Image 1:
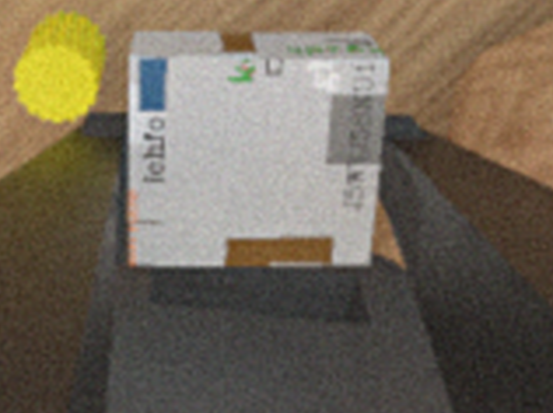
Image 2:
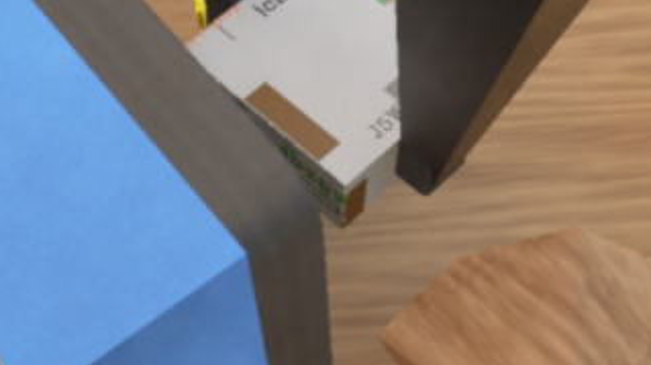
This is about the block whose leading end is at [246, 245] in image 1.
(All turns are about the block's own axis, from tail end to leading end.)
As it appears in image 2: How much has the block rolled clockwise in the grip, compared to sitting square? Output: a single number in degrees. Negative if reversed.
0
